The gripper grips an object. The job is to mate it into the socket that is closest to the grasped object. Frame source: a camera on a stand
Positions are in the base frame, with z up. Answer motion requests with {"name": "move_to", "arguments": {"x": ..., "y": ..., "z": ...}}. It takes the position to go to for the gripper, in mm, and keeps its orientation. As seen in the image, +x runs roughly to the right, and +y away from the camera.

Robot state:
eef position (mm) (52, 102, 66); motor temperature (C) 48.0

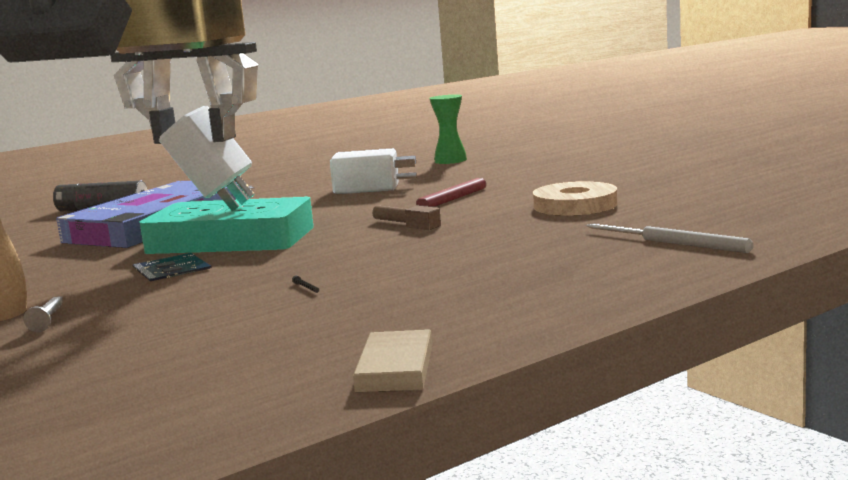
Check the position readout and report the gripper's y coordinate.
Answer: 102

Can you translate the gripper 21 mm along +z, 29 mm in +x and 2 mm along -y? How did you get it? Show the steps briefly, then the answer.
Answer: Now at (52, 102, 66)
Move by (29, -2, 21)
x: 52 + 29 = 81
y: 102 - 2 = 100
z: 66 + 21 = 87
Answer: {"name": "move_to", "arguments": {"x": 81, "y": 100, "z": 87}}
